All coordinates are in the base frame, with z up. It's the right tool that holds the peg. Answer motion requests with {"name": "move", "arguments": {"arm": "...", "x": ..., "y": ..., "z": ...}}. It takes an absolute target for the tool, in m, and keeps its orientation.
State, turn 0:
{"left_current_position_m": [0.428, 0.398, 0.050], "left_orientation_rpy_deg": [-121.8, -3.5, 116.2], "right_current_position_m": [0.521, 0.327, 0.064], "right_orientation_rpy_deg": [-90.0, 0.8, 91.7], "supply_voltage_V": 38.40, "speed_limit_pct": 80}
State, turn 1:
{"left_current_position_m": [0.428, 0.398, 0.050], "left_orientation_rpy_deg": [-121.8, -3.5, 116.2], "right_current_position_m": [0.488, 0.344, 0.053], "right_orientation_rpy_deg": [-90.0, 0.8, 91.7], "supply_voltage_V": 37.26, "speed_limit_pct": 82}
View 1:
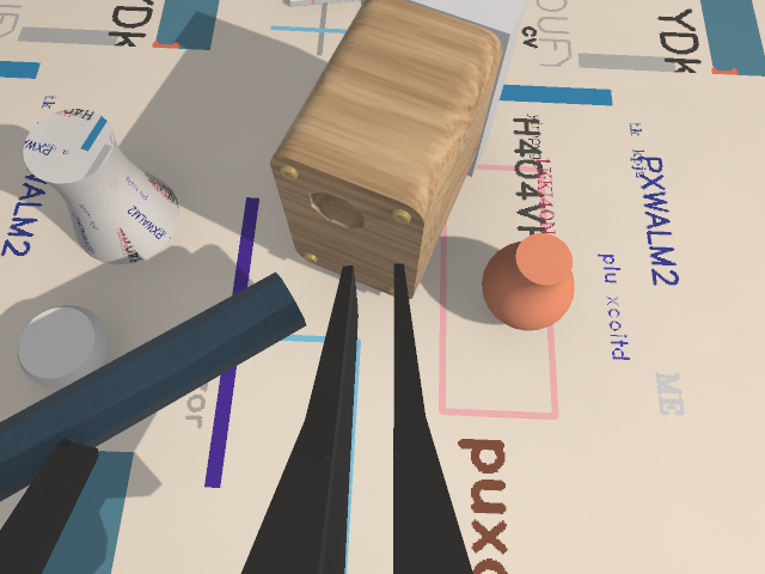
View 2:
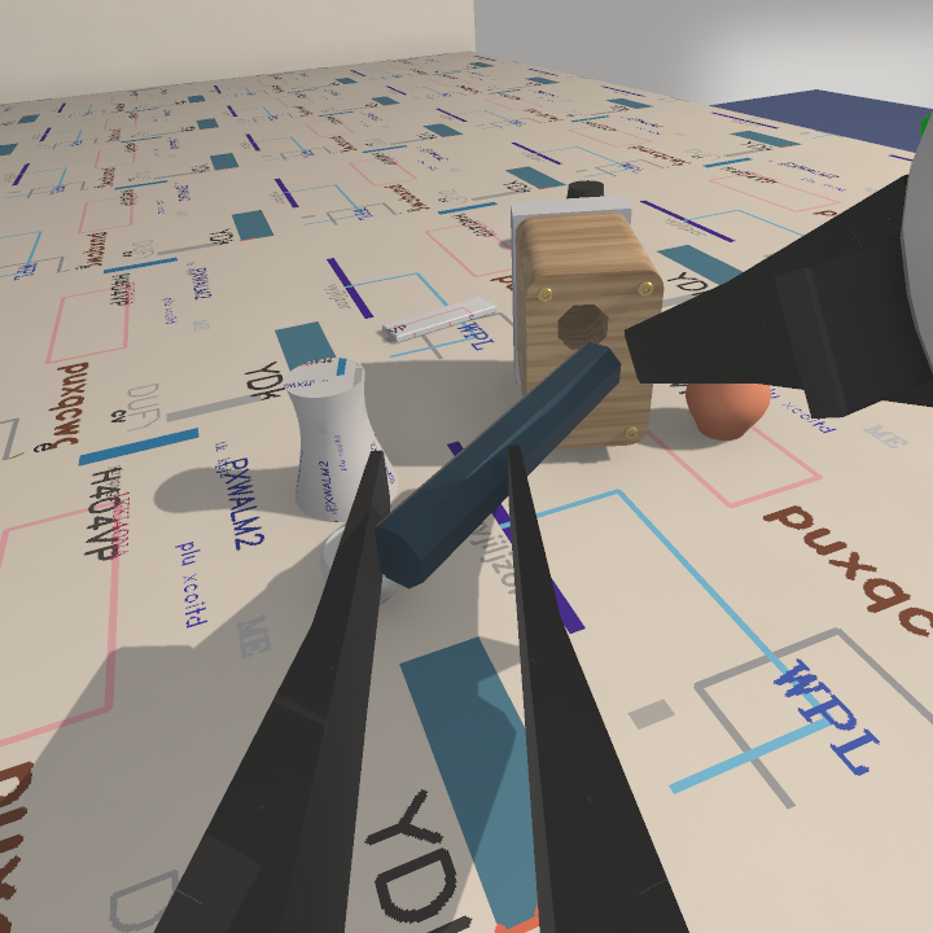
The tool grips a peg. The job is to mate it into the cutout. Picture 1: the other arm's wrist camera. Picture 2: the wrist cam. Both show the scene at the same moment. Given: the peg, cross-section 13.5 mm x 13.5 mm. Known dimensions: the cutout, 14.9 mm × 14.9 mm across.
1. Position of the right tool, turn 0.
[0.521, 0.327, 0.064]
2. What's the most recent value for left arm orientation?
[-121.8, -3.5, 116.2]
